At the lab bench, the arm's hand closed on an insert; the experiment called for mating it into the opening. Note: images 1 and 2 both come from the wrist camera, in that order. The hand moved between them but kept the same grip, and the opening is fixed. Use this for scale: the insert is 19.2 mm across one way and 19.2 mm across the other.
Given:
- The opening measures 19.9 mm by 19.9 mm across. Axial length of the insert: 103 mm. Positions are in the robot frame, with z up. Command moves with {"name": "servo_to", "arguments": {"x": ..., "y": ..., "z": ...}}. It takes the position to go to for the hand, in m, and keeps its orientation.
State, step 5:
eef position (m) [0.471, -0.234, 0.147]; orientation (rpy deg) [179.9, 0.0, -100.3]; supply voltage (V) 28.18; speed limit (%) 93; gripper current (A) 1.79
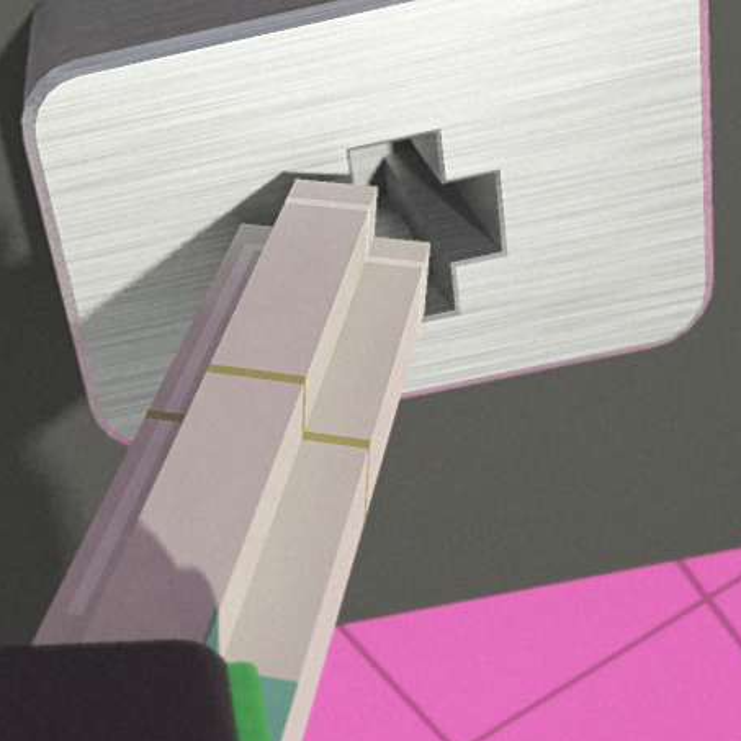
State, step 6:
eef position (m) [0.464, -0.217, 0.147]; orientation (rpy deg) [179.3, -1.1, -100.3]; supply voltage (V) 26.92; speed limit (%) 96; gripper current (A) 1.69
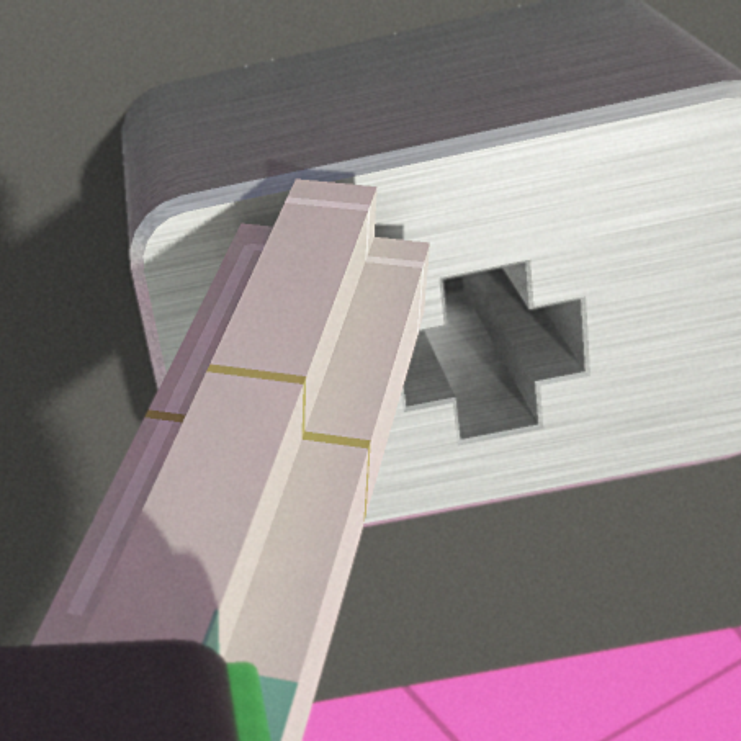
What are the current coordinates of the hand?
[0.464, -0.217, 0.147]
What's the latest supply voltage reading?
26.92 V
